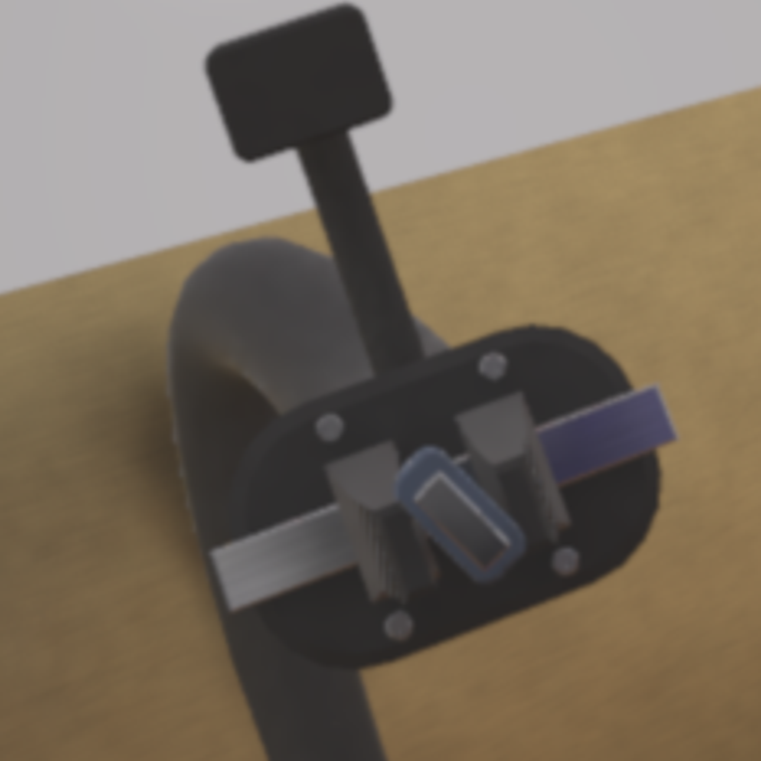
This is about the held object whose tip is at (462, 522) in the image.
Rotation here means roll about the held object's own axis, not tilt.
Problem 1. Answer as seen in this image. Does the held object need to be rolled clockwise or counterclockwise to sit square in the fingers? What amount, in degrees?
Clockwise, 25 deg
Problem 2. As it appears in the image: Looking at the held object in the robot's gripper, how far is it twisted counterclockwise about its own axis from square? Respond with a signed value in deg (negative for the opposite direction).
25
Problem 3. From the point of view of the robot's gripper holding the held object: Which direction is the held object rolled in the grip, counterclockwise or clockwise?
Clockwise
